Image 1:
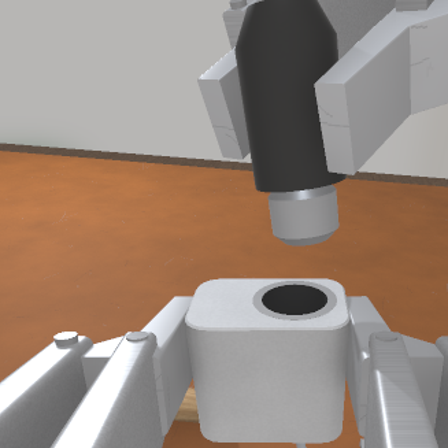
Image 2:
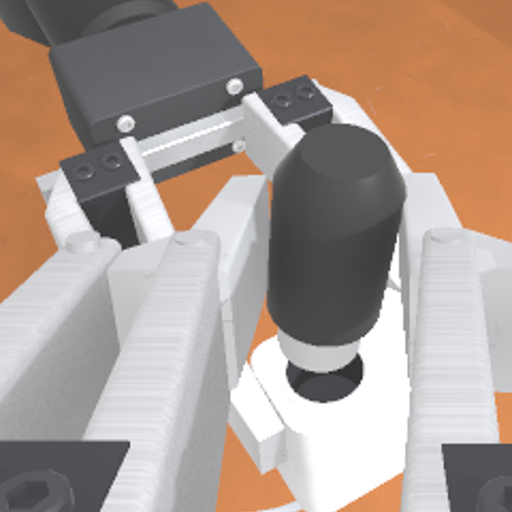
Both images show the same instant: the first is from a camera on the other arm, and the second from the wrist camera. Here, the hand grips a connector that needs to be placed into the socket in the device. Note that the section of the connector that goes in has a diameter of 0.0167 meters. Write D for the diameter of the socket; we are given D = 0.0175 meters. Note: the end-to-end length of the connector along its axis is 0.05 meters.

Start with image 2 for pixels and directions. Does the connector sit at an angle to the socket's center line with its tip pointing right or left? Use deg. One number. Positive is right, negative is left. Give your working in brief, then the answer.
Tip at (317, 345)
30 mm back along its center line: (332, 241)
If it were straight, that would be at (307, 239)
The difference has a component of 24.1 px right
At about 5.71 px/mm, that's 24.1 / 5.71 = 4.2 mm
Its rear end leans asin(4.2 / 30) = 8° that way, so its tip points left
=> -8
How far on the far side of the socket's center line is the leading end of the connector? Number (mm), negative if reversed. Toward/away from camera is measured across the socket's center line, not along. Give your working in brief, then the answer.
Image 2: tip at (317, 345), socket at (325, 369)
Image 1: tip at (306, 238), socket at (294, 299)
Let g be the gap along the axis, d the offset away from image 2's camera, and s the offset to the right in image 2
s ≈ -1.1 mm
In image 2 it looks 5.0 mm out along the axis: 0.59 g + 0.81 d = 5.0
In image 1 it looks 15.3 mm out along the axis: 0.89 g - 0.42 d + 0.21 s = 15.3
Solving: g = 15.2 mm, d = -4.9 mm
=> -4.9
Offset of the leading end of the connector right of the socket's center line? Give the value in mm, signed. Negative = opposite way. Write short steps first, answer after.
Tip at (317, 345), socket at (325, 369)
Gap along the axis ≈ 15.2 mm
Pushed straight in, it lands at (321, 388)
Its miss has a component of 4.8 px left
Scale that way ≈ 4.53 px/mm
Offset = 4.8 / 4.53 = 1.1 mm
=> -1.1
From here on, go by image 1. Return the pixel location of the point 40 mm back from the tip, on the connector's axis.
(287, 58)
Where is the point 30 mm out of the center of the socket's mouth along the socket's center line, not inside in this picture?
(294, 183)
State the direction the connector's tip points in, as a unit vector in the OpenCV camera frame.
[0.13, 0.88, 0.45]
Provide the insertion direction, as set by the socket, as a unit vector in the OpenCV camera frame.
[0.02, 0.85, 0.53]
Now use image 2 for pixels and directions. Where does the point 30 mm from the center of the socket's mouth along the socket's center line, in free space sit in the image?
(317, 277)
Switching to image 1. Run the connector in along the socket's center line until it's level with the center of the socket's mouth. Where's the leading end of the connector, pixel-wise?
(306, 292)
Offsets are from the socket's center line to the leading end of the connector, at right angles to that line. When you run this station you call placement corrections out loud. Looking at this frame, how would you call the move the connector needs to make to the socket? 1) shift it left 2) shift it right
1
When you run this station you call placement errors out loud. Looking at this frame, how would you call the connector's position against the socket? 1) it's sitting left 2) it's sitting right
2
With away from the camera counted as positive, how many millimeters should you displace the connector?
-4.0 mm
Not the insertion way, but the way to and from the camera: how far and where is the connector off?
4.0 mm too far from the camera
